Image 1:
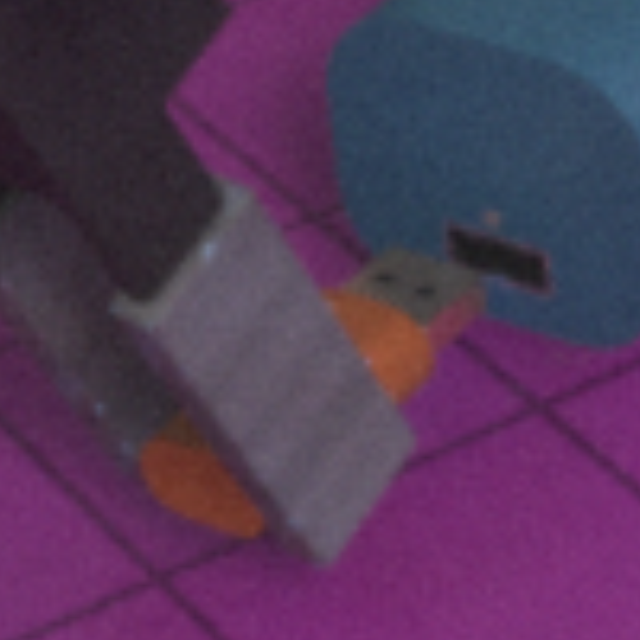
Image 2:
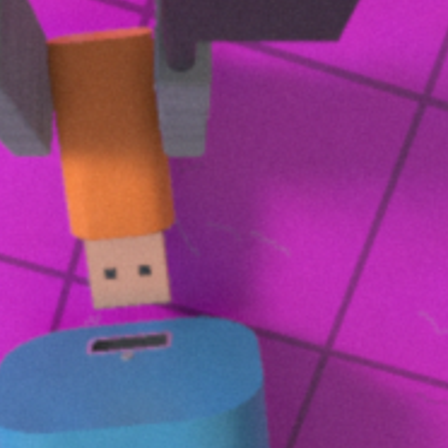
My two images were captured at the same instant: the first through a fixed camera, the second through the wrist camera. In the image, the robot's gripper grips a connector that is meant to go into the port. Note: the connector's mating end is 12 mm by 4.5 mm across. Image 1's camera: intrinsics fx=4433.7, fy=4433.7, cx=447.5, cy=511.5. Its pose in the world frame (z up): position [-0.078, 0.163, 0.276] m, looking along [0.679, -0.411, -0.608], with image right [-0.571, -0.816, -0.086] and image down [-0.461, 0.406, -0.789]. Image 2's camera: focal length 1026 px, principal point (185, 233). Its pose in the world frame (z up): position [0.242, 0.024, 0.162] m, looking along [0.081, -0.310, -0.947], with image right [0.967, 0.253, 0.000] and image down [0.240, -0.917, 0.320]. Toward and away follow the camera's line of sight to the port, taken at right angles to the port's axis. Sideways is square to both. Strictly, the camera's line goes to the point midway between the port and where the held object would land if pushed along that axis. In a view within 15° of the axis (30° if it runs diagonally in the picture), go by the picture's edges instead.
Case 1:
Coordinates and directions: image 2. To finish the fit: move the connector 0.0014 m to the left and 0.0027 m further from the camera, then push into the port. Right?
Yes. It's already straight, so go ahead.
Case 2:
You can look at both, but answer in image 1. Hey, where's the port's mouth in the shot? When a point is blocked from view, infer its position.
(498, 259)
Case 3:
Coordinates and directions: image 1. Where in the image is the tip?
(439, 275)
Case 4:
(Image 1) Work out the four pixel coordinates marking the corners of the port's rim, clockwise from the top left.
(448, 225), (544, 255), (547, 292), (452, 262)
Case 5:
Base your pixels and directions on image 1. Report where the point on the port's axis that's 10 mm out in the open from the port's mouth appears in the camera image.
(445, 307)
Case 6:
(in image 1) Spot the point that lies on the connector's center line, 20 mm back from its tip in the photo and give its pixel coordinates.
(328, 374)
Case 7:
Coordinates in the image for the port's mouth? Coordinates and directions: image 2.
(129, 343)
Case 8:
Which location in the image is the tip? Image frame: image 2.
(132, 300)
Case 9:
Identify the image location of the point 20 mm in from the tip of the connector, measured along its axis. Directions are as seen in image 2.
(117, 178)
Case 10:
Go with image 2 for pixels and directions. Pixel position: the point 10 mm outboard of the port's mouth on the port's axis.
(121, 285)
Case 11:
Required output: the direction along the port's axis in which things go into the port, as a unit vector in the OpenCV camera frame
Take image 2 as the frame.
[0.10, 0.94, 0.32]
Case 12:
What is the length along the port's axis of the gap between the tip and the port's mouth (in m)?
0.0083
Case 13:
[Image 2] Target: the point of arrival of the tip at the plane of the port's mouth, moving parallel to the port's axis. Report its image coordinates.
(139, 348)
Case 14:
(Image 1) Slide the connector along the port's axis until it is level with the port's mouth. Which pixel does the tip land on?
(483, 235)
